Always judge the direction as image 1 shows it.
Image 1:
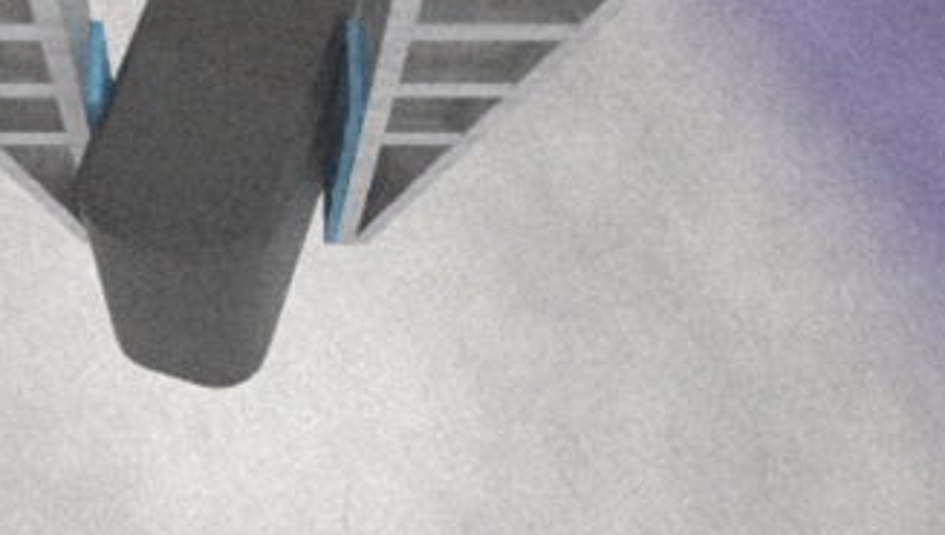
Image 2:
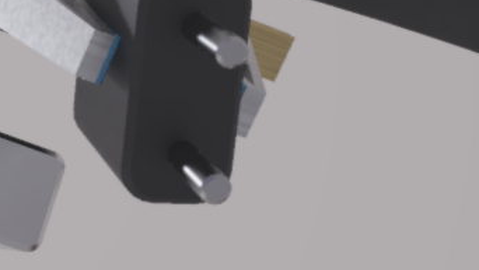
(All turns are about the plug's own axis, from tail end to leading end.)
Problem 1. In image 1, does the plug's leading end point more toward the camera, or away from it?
Away
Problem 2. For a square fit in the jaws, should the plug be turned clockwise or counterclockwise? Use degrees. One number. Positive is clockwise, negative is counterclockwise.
-18
